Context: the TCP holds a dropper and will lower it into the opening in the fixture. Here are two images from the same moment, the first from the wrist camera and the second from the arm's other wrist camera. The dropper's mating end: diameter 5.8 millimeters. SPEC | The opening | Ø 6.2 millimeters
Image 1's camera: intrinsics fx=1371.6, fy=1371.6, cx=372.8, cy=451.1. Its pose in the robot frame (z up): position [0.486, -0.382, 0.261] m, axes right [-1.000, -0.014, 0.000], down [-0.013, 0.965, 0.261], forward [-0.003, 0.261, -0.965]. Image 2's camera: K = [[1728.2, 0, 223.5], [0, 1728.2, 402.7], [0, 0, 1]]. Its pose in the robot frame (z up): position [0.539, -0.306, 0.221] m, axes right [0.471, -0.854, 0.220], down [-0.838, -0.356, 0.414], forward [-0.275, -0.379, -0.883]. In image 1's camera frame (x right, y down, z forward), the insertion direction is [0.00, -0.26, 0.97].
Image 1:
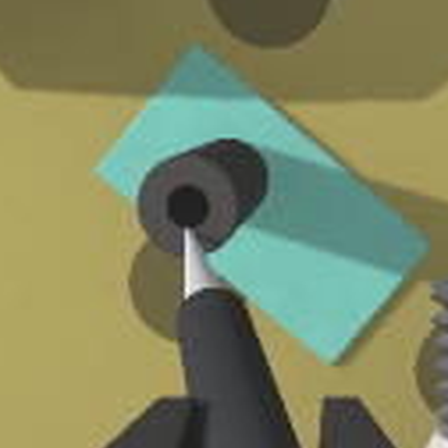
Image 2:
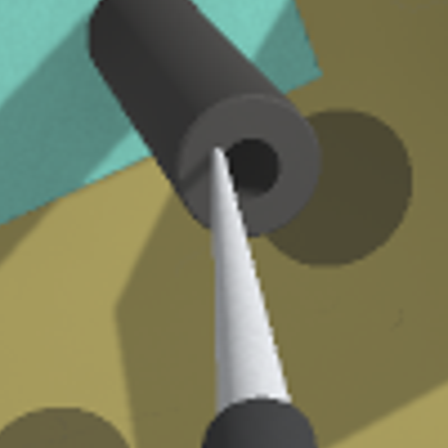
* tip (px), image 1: (188, 233)
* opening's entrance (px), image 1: (187, 206)
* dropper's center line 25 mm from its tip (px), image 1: (198, 270)
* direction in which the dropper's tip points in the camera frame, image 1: [-0.18, -0.34, 0.92]
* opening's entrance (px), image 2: (249, 168)
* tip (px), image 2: (217, 154)
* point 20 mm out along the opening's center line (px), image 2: (302, 235)
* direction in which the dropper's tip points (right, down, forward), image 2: [-0.06, -0.53, 0.85]
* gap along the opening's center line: 0 mm
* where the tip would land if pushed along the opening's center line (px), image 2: (217, 153)
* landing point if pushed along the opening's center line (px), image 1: (188, 232)
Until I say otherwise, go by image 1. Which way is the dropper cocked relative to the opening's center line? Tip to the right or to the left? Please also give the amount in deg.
left, 10.2°
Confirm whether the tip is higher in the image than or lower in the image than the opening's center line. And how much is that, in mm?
lower, 4 mm
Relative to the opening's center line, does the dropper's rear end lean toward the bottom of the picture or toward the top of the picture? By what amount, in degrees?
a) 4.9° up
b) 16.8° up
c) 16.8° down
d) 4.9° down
d
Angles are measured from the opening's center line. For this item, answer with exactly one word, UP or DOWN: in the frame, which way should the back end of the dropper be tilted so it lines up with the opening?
UP
